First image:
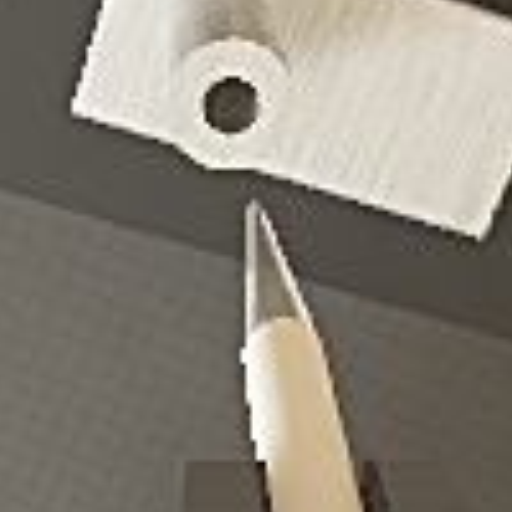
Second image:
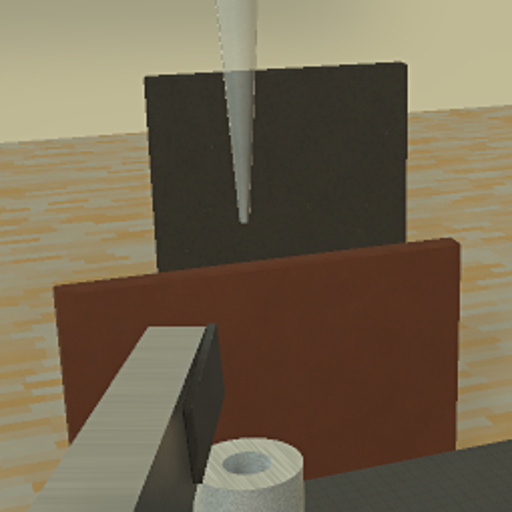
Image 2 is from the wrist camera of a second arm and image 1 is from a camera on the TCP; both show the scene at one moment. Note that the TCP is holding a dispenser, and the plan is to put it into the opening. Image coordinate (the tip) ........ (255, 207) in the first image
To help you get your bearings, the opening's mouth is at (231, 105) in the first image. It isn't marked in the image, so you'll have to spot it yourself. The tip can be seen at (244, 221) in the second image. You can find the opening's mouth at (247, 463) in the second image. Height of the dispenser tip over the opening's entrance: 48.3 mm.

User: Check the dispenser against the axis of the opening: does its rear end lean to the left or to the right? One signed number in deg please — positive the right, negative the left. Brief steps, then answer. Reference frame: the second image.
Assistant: Tip at (244, 221)
30 mm back along its center line: (238, 51)
If it were straight, that would be at (237, 50)
The difference has a component of 1.5 px to the right
At about 5.97 px/mm, that's 1.5 / 5.97 = 0.3 mm
Its rear end leans asin(0.3 / 30) = 1° that way, so its tip points to the left
So: +1
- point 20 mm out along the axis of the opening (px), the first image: (237, 140)
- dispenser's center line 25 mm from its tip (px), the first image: (268, 278)
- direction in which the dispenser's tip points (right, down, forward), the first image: [0.00, -0.49, 0.87]
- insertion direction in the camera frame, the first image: [0.00, -0.48, 0.88]
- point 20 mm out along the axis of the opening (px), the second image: (243, 367)
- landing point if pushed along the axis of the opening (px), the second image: (254, 463)
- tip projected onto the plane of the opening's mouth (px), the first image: (236, 112)
